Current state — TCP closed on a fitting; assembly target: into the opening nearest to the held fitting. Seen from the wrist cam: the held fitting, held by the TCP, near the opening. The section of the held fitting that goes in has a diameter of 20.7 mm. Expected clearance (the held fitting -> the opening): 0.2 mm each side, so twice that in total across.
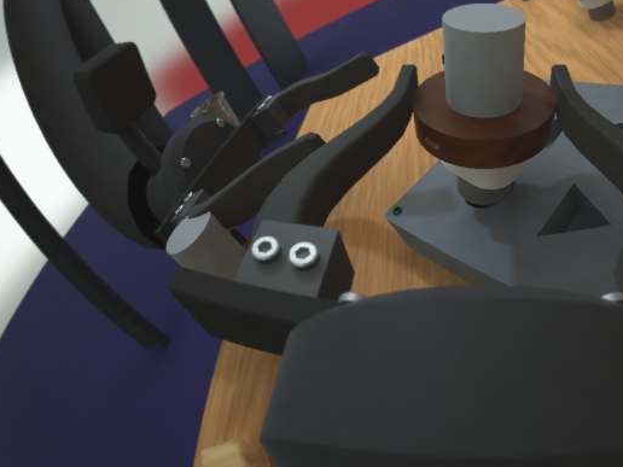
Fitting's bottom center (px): [484, 186]
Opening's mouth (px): [488, 187]
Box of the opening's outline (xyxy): [464, 169, 513, 208]
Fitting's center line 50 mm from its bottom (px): [484, 70]
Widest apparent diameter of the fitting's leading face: 52 px
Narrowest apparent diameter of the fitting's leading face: 35 px
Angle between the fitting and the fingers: 90.0°
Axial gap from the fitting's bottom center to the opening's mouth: 4 mm
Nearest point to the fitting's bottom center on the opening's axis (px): [484, 180]
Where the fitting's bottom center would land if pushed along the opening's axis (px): [488, 194]
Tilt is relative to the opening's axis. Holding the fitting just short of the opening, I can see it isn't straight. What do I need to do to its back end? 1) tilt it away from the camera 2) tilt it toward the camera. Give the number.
1
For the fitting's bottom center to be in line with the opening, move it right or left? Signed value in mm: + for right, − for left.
1
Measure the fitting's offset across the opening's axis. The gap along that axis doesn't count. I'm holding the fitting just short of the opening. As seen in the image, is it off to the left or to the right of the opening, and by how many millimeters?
To the left, 1 mm
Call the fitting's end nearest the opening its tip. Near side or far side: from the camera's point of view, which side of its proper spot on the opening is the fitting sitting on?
Near side
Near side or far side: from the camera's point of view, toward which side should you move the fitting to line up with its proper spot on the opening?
Far side
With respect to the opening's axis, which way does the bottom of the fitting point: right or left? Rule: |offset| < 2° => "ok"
Left
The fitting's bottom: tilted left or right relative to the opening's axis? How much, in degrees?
Left, 20.3°
